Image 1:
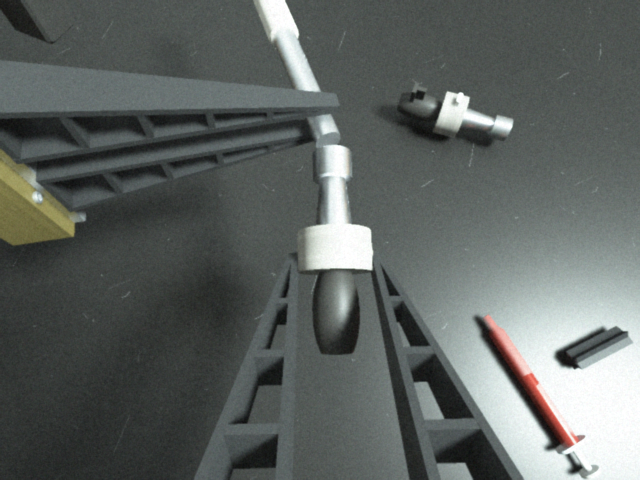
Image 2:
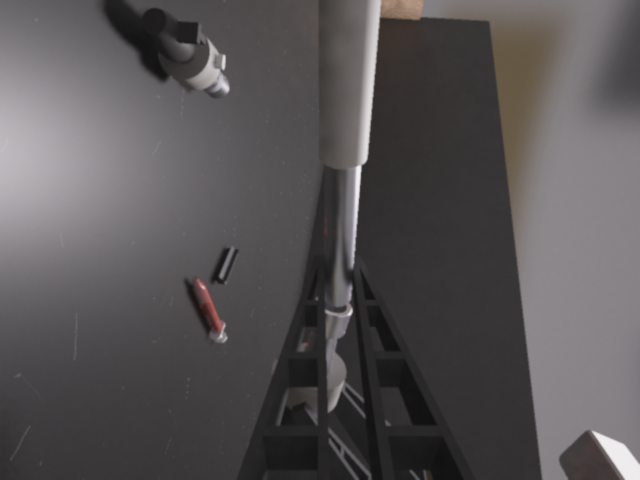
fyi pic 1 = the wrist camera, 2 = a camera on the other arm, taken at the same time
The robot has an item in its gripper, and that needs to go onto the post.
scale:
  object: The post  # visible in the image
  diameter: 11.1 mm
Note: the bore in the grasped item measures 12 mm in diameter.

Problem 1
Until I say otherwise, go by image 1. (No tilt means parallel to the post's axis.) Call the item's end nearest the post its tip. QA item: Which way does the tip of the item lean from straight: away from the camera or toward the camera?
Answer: The tip leans 8° toward the camera.

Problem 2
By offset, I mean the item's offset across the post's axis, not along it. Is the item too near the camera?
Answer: No

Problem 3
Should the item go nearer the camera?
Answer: Yes

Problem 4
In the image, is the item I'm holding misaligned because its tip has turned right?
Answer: Yes
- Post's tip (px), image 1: (328, 141)
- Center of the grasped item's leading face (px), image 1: (331, 153)
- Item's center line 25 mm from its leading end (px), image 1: (333, 210)
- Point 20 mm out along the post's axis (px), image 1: (344, 179)
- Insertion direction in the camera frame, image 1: [-0.32, -0.87, 0.36]
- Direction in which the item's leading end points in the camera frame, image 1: [-0.02, -0.98, 0.18]
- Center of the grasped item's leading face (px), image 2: (333, 304)
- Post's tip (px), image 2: (337, 296)
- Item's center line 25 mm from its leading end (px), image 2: (319, 349)
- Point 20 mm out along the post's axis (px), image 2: (336, 325)
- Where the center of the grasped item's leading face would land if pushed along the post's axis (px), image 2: (333, 296)
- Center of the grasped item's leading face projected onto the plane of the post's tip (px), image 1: (327, 143)

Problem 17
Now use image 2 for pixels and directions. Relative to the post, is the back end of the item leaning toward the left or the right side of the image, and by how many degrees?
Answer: Toward the left side, 13 degrees

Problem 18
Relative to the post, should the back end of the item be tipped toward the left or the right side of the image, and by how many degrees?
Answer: Toward the right side, 13 degrees
